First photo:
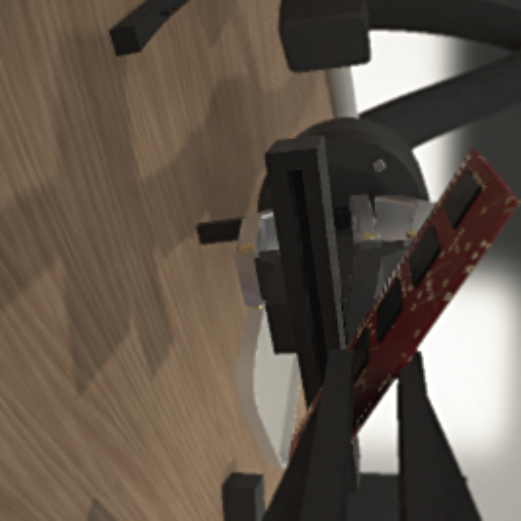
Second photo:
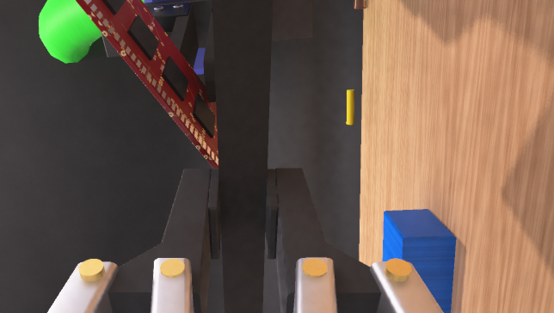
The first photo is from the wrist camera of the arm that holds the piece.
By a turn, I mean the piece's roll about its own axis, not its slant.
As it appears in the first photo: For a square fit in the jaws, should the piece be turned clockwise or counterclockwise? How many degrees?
28° counterclockwise

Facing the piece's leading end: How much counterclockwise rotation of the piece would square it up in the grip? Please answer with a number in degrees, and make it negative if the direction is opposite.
-28

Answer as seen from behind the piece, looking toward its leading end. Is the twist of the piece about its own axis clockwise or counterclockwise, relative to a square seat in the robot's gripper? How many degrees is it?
28° clockwise

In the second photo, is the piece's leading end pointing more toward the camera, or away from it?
toward
